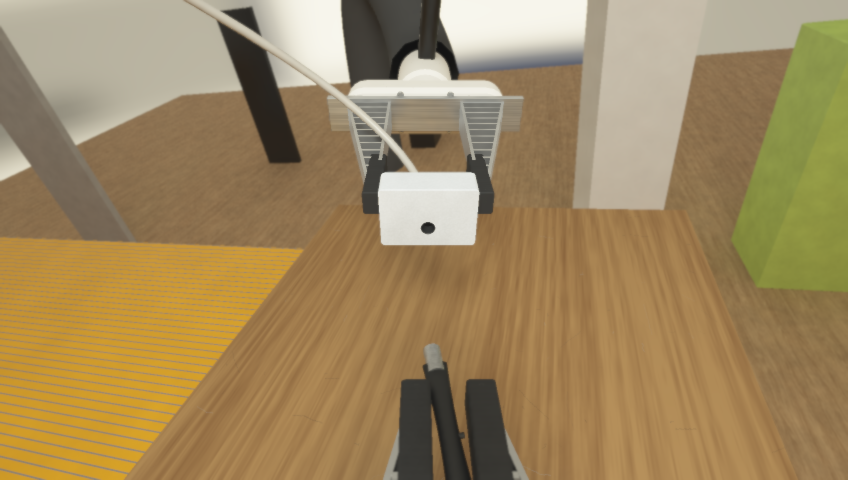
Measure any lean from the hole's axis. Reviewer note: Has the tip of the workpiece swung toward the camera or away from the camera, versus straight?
The tip has swung 5° toward the camera.
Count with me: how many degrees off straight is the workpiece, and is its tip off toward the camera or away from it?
5 degrees, toward the camera.
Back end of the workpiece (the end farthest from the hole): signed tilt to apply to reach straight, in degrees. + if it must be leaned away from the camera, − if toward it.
-5°
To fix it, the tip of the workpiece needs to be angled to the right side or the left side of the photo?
It needs to be angled to the right side.
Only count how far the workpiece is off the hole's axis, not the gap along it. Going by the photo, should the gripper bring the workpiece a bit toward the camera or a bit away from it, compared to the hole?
A bit toward the camera, 4.1 mm.
